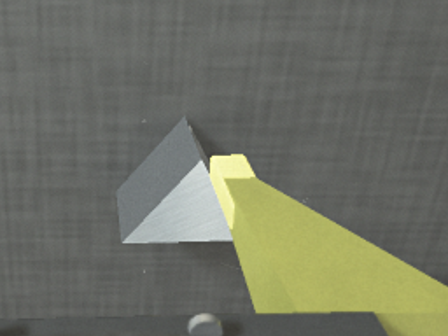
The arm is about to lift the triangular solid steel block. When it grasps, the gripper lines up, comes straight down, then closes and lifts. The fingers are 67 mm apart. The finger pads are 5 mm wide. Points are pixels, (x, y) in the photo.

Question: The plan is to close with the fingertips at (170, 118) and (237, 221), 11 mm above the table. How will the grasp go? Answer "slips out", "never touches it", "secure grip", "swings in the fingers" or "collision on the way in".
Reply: secure grip
